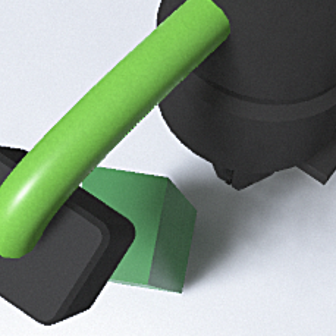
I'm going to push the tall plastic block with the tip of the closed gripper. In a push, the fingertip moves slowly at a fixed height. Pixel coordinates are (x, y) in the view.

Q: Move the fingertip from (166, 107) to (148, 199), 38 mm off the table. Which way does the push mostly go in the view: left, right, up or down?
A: down

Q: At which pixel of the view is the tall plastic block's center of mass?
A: (139, 236)

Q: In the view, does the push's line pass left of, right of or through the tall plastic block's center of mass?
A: Through it

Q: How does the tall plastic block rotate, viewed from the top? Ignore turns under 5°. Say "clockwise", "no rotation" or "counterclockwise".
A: no rotation
